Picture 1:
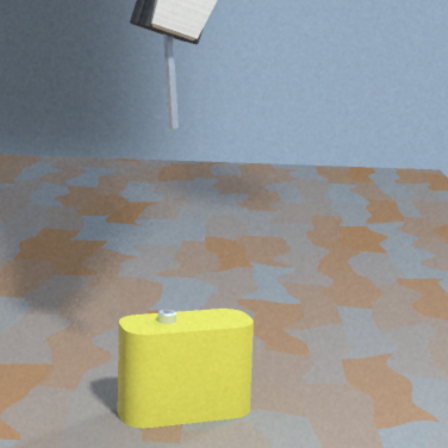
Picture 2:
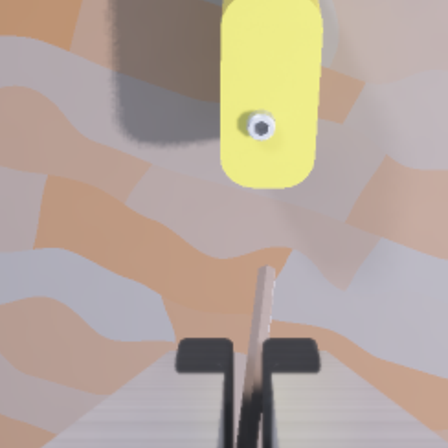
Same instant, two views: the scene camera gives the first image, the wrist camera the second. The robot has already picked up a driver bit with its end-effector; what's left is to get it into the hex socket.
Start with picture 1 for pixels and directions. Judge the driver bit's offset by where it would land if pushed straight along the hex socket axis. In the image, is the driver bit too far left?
No
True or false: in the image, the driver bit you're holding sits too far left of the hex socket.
False
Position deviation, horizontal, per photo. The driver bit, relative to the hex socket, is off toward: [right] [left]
Right
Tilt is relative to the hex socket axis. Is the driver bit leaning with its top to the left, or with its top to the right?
Top to the left
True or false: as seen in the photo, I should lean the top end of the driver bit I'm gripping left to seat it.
False
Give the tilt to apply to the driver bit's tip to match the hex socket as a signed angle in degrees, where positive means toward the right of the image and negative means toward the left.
-5°
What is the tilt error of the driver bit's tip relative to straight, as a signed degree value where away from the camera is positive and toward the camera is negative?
-3°
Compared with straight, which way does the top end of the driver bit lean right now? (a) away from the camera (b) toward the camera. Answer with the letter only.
a
